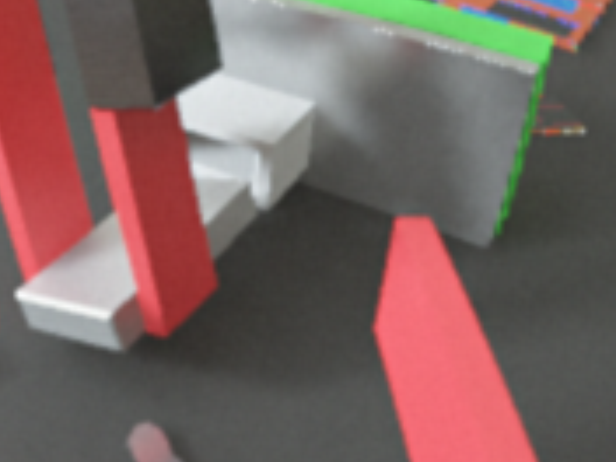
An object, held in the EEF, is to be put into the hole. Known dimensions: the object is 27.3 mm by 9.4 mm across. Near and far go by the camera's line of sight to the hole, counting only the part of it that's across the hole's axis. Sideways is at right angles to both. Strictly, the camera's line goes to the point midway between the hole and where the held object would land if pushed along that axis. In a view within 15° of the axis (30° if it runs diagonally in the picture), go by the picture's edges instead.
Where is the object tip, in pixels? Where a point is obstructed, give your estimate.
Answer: (210, 192)
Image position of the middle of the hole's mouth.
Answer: (206, 156)
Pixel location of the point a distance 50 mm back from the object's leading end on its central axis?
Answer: (88, 302)
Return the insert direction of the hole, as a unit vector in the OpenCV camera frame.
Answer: [0.53, -0.48, 0.70]
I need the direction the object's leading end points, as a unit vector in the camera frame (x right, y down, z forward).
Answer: [0.53, -0.46, 0.71]
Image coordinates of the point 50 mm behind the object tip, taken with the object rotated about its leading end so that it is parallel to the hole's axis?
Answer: (90, 306)
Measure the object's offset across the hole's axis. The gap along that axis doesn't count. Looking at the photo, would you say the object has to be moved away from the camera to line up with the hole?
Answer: Yes
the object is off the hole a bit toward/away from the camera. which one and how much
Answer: toward, 5 mm
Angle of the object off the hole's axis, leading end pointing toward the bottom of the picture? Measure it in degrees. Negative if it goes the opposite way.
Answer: 1
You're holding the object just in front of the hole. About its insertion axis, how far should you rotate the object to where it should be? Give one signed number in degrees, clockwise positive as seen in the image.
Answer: +17°
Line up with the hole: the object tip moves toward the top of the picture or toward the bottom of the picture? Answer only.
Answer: Up
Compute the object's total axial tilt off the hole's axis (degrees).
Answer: 1°
